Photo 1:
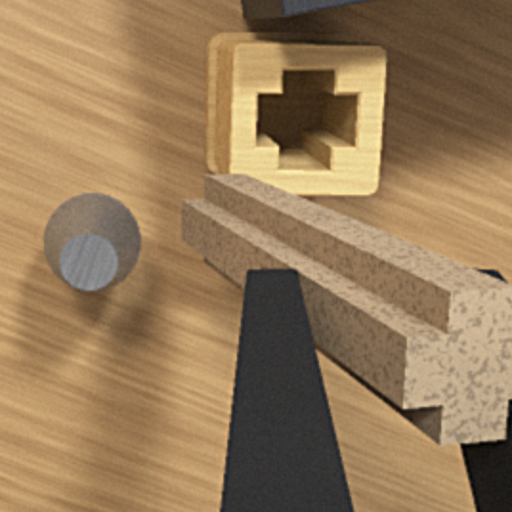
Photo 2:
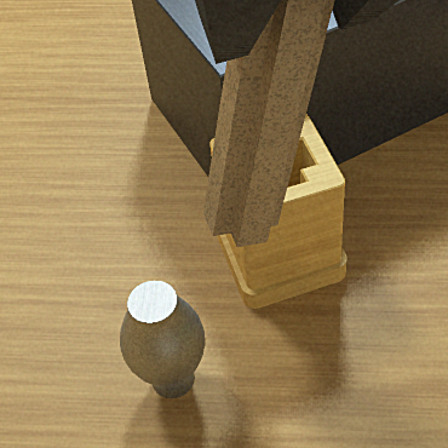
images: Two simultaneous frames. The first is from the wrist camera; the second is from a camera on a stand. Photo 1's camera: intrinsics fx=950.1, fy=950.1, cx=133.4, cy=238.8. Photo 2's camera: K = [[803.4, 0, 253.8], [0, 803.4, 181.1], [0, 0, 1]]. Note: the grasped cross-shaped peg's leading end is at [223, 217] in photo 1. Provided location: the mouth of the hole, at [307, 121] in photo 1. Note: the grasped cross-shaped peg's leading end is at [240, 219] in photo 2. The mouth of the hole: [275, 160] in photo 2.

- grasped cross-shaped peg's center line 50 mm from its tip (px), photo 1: [309, 268]
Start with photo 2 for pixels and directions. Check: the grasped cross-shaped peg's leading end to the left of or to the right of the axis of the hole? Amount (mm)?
left, 12.0 mm
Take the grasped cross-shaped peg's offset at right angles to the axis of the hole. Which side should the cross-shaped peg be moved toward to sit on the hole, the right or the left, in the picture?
right
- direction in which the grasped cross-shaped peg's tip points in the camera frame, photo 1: [-0.22, -0.20, 0.95]
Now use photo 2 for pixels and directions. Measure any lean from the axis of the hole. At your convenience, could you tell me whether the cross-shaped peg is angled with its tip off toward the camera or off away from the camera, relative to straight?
Toward
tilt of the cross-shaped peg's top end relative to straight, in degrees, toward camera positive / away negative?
-4°
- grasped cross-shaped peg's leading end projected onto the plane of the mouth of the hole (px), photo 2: [241, 228]
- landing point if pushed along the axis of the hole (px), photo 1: [221, 214]
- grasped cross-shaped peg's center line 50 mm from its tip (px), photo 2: [268, 84]
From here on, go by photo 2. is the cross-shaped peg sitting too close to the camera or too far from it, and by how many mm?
too close to the camera, 26.4 mm
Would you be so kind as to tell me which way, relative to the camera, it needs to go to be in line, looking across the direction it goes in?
Away from the camera
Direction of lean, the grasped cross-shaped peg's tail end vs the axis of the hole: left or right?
right
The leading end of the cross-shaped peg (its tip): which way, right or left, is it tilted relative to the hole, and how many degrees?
Left, 12°
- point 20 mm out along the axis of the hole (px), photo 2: [273, 115]
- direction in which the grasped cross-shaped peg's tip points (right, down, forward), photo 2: [-0.15, 0.71, 0.69]
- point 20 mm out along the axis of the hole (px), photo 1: [324, 130]
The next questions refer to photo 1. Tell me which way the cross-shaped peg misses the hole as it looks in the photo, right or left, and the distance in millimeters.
Left, 19.1 millimeters
